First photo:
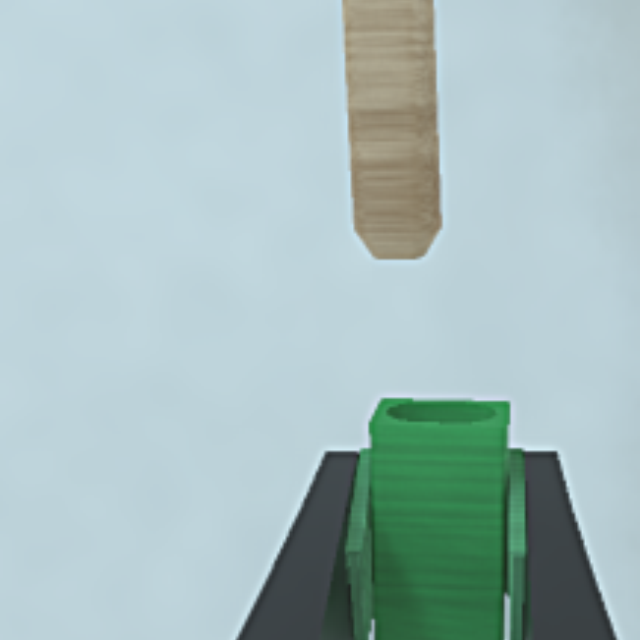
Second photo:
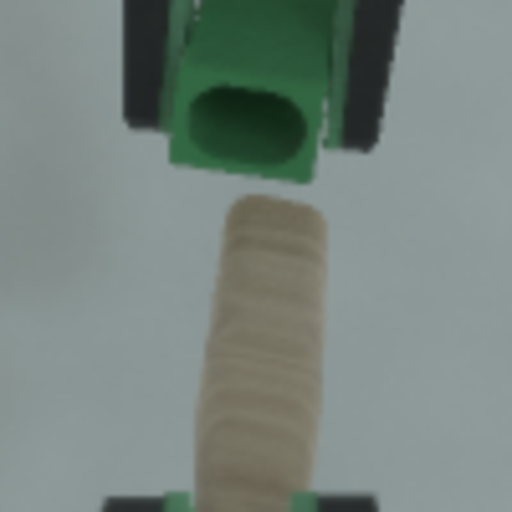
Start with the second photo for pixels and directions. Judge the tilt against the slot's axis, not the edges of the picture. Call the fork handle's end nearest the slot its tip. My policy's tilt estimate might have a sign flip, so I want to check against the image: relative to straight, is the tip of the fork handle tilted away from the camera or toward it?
The tip is tilted away from the camera.
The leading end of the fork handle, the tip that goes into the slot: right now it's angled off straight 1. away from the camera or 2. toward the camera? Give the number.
1
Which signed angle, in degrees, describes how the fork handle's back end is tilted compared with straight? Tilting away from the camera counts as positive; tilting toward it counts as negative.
-5.7°
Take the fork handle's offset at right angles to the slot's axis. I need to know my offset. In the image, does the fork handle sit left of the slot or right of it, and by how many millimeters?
Right of it, 6 mm
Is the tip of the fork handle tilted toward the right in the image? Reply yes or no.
no
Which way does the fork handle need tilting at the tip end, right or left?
Right
